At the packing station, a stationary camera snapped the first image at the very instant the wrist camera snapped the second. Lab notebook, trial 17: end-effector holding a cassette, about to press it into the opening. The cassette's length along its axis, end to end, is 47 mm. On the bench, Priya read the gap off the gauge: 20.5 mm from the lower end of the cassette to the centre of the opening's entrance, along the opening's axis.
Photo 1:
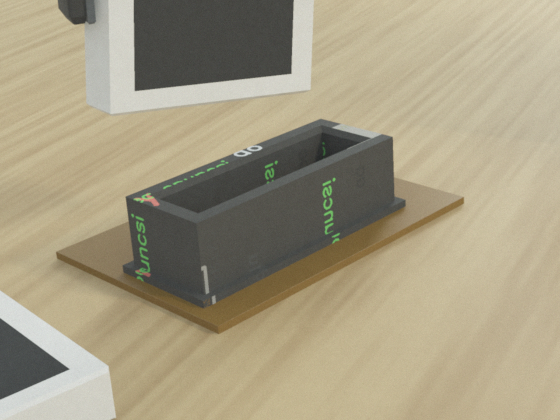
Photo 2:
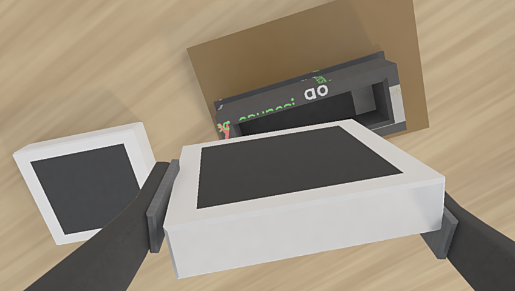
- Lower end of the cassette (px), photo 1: (202, 99)
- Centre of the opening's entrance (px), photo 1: (265, 165)
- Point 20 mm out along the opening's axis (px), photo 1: (259, 85)
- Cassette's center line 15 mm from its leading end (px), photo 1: (203, 33)
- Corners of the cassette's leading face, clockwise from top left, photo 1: (91, 106), (281, 84), (305, 92), (112, 116)
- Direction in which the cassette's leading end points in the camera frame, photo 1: [-0.03, 0.95, 0.31]
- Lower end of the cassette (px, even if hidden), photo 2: (270, 149)
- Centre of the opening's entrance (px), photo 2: (311, 123)
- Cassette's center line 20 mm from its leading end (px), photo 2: (283, 173)
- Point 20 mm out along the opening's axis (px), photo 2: (320, 142)
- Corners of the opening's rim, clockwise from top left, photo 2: (232, 126), (384, 82), (390, 120), (244, 161)
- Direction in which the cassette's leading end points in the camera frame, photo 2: [-0.12, -0.32, 0.94]
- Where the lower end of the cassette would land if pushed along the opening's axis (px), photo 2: (268, 129)
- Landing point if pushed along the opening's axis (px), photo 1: (211, 182)

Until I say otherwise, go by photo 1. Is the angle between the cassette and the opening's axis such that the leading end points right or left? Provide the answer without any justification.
Left

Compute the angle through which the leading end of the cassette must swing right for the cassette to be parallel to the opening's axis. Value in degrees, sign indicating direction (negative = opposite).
6

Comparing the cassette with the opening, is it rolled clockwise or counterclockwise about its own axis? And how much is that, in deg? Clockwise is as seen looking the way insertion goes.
10 deg clockwise

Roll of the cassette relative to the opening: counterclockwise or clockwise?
Clockwise

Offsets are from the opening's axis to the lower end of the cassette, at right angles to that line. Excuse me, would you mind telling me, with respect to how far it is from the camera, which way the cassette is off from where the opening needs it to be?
Too near the camera

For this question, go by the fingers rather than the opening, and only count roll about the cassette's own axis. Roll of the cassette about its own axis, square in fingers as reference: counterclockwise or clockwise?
Counterclockwise

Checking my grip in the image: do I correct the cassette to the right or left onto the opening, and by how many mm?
Right, 13.2 mm

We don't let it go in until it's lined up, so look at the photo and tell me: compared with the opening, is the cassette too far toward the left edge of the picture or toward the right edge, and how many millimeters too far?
Toward the left edge, 13.2 mm

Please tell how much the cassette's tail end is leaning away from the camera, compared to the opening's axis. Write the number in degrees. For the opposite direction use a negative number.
5

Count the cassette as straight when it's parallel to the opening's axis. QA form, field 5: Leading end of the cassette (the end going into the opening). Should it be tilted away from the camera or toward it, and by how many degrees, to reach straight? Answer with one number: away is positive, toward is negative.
5°

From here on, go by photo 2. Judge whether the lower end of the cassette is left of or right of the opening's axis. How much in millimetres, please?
15.5 mm left

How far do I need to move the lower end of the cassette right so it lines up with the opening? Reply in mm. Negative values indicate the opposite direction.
15.5
